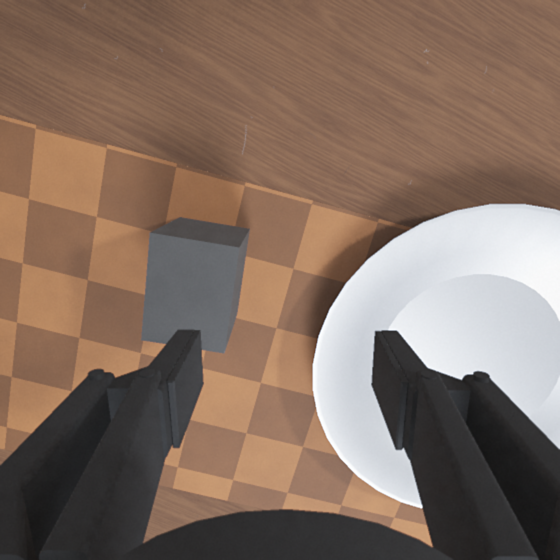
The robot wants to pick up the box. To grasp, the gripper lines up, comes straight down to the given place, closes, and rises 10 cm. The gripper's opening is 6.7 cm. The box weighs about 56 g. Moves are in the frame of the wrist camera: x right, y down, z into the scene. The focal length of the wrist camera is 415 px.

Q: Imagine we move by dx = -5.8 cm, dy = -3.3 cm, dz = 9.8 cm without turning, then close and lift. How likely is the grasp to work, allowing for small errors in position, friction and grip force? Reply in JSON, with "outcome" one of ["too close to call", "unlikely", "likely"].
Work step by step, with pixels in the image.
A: Open fingertips: [140, 276] and [246, 276]
Their height above the table: 4.4 cm
Way in: clear.
The fingers overlap it by 2.3 cm from their tips.
Width at the pads: 5.3 cm
Once gripped, the pads press on it about 5° from head-on.
Weight: about 56 g
Center of mass: [200, 279], 0.5 cm horizontally from the middle of where it's gripped
The pads can hold that.
Answer: {"outcome": "likely"}

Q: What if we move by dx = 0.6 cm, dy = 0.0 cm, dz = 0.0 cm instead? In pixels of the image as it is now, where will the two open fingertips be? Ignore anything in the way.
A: [218, 357] and [388, 358]

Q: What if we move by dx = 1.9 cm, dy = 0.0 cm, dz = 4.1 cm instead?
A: [257, 342] and [393, 342]

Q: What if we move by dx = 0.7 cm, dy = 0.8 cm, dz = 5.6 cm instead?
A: [234, 351] and [361, 352]

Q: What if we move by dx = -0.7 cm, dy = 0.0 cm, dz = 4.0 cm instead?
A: [204, 342] and [340, 342]
